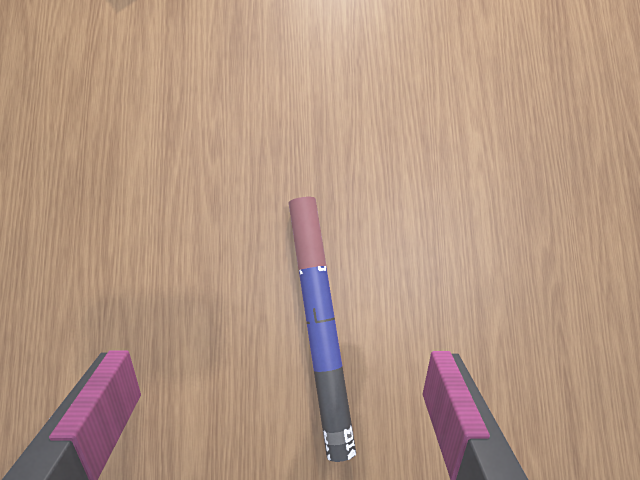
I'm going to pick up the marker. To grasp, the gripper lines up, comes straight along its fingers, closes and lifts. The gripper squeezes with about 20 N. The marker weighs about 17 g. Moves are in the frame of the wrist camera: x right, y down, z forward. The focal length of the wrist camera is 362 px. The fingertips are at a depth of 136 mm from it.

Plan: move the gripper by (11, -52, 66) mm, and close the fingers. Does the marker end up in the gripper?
Yes.

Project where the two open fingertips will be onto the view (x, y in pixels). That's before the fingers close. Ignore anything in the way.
(215, 236) and (410, 238)

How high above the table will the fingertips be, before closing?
15 mm

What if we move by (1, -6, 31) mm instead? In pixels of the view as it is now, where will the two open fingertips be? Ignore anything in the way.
(173, 336) and (409, 336)

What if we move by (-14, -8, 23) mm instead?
(131, 335) and (379, 335)

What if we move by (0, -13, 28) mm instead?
(167, 320) and (408, 321)

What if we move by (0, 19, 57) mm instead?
(190, 369) and (394, 369)
